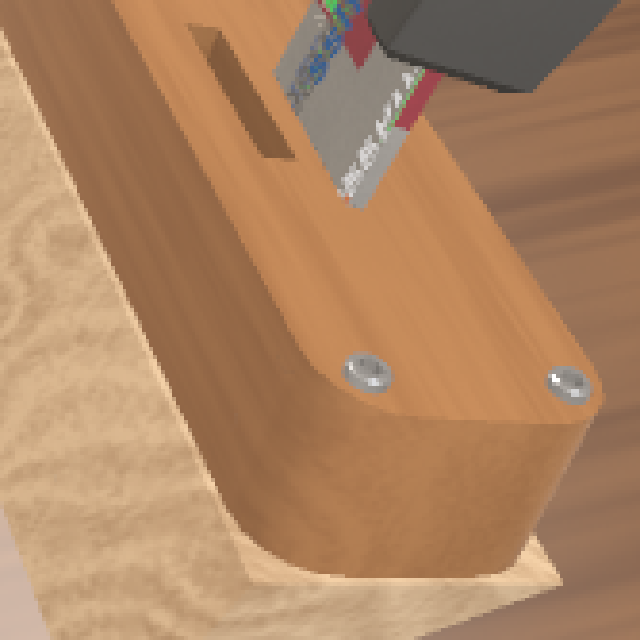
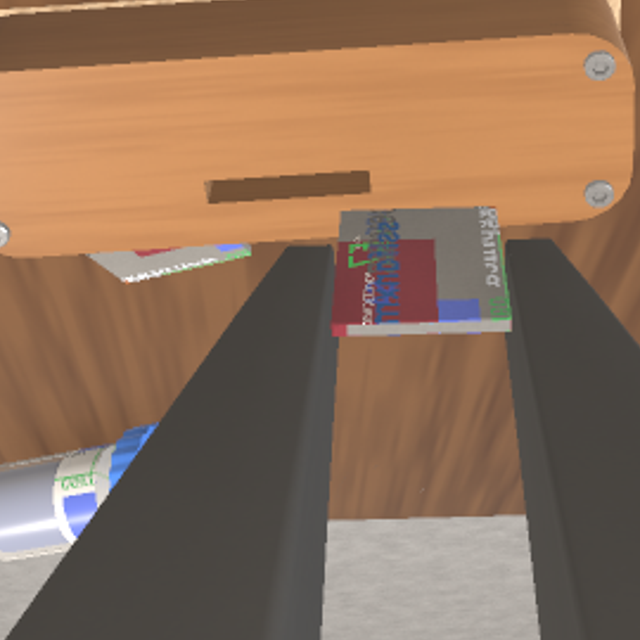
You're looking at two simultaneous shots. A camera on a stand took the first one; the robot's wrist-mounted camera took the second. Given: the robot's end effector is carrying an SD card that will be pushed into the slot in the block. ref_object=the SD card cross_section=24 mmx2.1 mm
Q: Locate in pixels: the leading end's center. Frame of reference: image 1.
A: (315, 140)
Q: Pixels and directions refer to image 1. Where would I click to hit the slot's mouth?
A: (239, 89)
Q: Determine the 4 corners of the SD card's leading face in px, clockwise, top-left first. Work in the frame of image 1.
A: (272, 73), (288, 78), (362, 211), (345, 206)
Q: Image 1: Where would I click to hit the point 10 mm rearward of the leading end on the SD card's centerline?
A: (361, 60)
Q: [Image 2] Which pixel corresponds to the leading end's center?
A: (418, 213)
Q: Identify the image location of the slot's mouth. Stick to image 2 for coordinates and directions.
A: (287, 187)
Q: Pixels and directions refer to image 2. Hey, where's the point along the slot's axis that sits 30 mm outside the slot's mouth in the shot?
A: (273, 306)
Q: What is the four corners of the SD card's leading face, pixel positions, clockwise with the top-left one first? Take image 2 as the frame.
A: (340, 210), (495, 205), (495, 217), (341, 222)
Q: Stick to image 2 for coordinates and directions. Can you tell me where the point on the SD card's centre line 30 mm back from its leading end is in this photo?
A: (421, 320)
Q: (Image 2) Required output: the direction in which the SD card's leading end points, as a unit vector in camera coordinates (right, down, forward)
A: [-0.02, -0.39, 0.92]
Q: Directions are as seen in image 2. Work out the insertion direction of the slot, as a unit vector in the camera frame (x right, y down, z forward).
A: [-0.03, -0.50, 0.87]
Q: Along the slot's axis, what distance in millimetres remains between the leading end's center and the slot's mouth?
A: 7 mm
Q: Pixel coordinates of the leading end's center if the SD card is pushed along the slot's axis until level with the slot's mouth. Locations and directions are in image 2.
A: (417, 187)
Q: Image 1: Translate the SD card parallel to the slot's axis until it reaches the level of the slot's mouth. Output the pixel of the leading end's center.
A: (290, 198)
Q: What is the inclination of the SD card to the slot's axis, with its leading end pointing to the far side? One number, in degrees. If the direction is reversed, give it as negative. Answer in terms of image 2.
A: 7
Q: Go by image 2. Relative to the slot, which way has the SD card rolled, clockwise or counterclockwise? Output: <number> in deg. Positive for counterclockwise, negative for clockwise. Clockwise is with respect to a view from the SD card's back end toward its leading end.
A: -2
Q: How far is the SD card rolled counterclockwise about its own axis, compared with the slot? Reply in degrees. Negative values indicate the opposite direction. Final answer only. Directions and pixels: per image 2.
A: -2
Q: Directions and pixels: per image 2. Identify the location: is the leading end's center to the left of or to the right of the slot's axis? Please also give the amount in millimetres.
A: Right, 21 mm
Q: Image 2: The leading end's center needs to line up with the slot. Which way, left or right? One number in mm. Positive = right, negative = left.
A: -21
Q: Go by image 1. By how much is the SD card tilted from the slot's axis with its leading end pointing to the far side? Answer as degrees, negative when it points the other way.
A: -4
